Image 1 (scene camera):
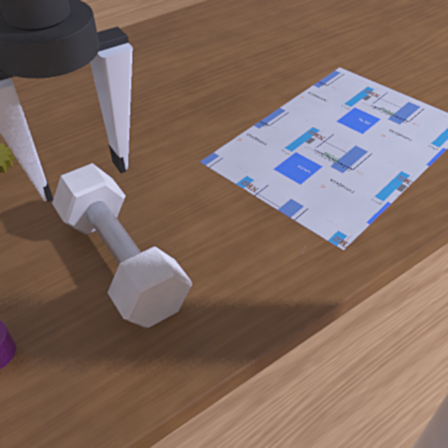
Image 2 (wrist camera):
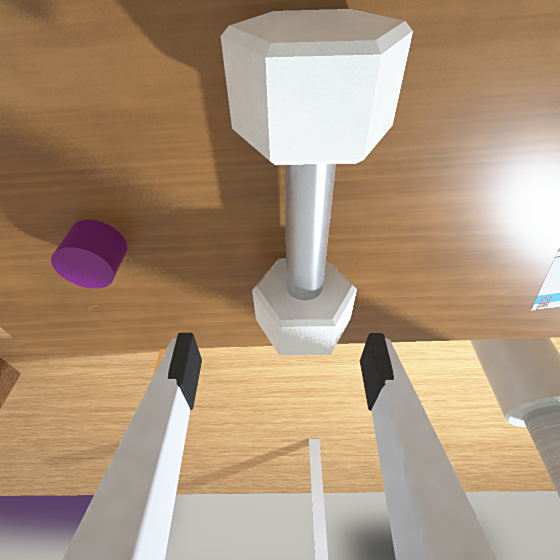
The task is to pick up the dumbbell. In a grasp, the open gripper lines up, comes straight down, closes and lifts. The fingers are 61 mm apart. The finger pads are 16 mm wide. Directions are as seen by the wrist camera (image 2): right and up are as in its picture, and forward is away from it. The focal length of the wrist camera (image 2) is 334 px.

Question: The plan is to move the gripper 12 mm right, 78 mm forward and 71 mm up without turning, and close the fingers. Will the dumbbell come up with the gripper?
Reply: Yes

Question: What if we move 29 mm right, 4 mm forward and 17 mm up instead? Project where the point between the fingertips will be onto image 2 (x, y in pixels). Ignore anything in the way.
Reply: (357, 299)

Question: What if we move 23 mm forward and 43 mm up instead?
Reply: (280, 239)
